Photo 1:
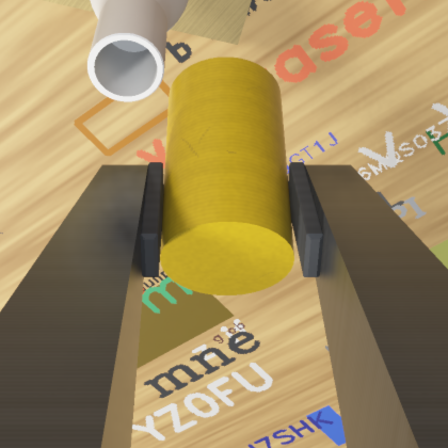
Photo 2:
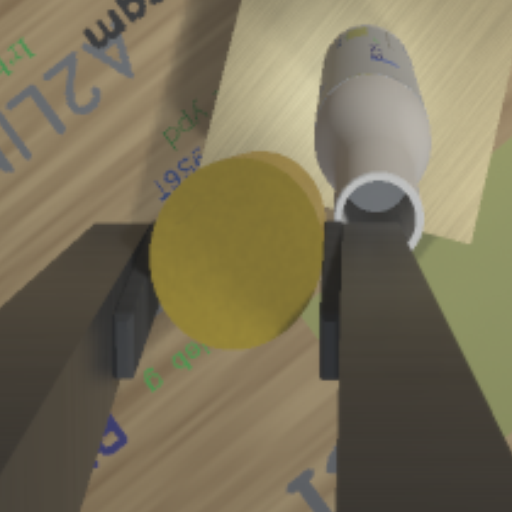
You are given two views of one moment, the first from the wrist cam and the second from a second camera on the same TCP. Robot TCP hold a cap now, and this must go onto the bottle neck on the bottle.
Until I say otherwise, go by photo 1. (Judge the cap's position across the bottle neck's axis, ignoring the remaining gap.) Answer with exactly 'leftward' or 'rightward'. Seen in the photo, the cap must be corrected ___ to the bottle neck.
leftward
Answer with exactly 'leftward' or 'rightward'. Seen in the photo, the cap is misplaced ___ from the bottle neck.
rightward
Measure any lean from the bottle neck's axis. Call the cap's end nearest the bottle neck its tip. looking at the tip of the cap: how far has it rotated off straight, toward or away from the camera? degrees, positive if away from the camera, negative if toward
-15.4°
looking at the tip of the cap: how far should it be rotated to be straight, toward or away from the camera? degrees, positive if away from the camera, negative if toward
+15.4°
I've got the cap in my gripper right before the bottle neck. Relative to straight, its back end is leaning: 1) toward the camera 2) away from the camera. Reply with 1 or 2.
2
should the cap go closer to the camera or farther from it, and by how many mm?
closer to the camera, 1 mm
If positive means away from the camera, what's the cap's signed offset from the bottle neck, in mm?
+1 mm
